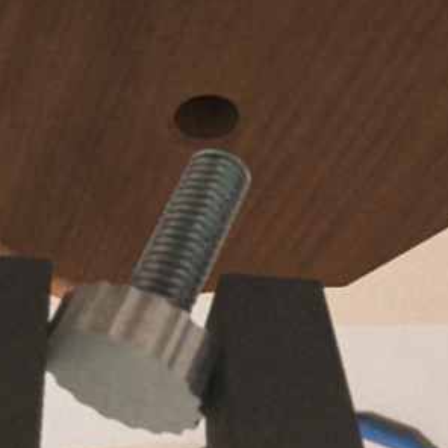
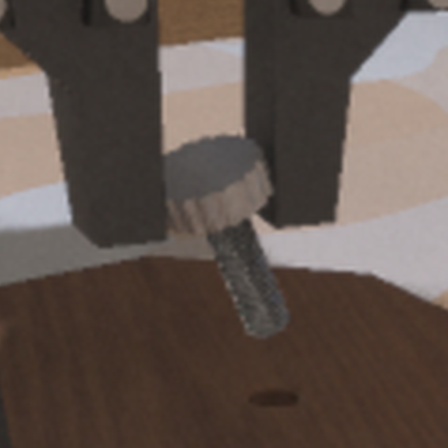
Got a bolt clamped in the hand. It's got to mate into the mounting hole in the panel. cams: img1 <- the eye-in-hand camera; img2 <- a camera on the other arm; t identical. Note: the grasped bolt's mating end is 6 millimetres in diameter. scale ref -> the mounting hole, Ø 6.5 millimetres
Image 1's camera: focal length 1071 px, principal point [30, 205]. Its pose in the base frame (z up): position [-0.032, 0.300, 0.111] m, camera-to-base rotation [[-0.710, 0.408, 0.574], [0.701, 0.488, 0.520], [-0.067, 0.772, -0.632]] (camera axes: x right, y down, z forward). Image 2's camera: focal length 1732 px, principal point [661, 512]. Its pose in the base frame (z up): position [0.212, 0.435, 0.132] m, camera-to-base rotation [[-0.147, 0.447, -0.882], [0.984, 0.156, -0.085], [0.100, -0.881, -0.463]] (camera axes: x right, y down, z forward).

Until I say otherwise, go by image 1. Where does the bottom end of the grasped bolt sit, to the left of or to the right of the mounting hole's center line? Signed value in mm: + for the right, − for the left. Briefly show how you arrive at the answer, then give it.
Tip at [221, 169], mounting hole at [207, 123]
Gap along the axis ≈ 8.6 mm
Pushed straight in, it lands at [217, 103]
Its miss has a component of 11.2 px to the right
Scale that way ≈ 10.34 px/mm
Offset = 11.2 / 10.34 = 1.1 mm
Answer: 1.1
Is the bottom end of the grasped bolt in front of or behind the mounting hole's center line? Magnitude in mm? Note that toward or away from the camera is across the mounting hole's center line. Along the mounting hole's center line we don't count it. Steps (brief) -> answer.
Image 1: tip at [221, 169], mounting hole at [207, 123]
Image 2: tip at [268, 324], mounting hole at [274, 394]
Let g be the gap along the axis, d the offset away from image 1's camera, and s the offset to the right in image 1
s ≈ 1.1 mm
In image 1 it looks 4.4 mm out along the axis: 0.72 g + 0.69 d = 4.4
In image 2 it looks 9.0 mm out along the axis: 0.91 g - 0.34 d + 0.24 s = 9.0
Solving: g = 8.6 mm, d = -2.6 mm
Answer: 2.6 mm in front
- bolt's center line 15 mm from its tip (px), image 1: [160, 296]
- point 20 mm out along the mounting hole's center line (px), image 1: [215, 288]
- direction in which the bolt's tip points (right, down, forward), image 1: [0.44, -0.73, 0.52]
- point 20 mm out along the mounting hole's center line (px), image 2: [273, 248]
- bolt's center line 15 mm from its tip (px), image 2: [228, 228]
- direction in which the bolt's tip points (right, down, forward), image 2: [0.17, 0.71, 0.68]
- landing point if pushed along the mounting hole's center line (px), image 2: [268, 385]
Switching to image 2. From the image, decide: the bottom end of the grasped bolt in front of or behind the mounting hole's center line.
behind
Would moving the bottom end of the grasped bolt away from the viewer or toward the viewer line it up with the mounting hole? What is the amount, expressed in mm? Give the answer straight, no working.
2.8 mm toward
